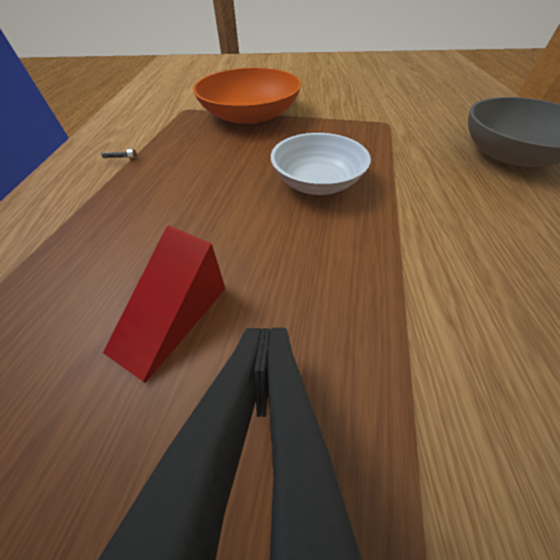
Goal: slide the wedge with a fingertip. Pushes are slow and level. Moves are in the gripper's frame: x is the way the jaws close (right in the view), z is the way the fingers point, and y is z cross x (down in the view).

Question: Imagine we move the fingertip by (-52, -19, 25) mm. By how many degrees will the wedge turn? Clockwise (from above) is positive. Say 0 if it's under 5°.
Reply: 0
